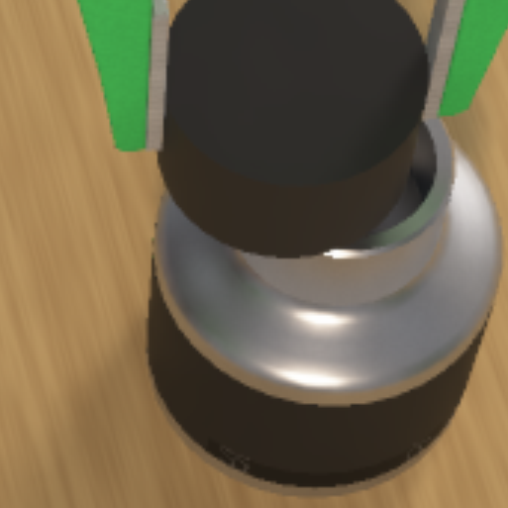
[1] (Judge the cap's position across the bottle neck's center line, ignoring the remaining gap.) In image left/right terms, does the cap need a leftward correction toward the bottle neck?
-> No
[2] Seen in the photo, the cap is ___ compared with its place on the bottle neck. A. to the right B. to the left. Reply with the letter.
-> B
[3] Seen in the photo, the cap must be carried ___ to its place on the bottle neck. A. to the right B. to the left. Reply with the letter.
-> A
